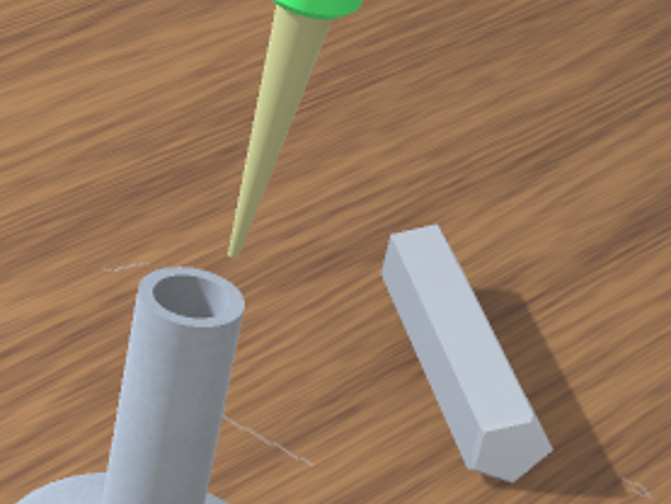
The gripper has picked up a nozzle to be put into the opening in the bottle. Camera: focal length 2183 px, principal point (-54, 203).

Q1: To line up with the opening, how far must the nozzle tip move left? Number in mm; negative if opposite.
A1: 3.5
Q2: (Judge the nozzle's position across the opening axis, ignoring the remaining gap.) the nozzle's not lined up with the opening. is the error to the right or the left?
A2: to the right
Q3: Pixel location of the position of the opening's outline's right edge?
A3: (229, 303)
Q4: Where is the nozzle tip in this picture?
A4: (233, 255)
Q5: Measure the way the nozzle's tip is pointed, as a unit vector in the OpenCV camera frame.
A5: [-0.17, 0.83, 0.53]
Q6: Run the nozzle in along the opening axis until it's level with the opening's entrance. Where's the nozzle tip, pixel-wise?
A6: (224, 298)
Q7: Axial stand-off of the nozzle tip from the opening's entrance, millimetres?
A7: 5.5 mm
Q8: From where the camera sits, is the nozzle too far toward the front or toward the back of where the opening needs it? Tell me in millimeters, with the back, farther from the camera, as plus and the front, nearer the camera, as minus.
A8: +0.8 mm
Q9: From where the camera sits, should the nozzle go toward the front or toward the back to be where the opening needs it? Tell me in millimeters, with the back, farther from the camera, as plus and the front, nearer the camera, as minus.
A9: -0.8 mm
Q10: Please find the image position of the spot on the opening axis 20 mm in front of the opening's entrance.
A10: (221, 132)
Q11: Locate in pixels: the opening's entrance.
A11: (191, 296)
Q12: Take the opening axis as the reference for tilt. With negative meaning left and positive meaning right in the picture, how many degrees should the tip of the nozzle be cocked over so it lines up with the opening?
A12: 4°
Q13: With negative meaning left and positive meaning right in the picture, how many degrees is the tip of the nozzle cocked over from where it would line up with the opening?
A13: -4°
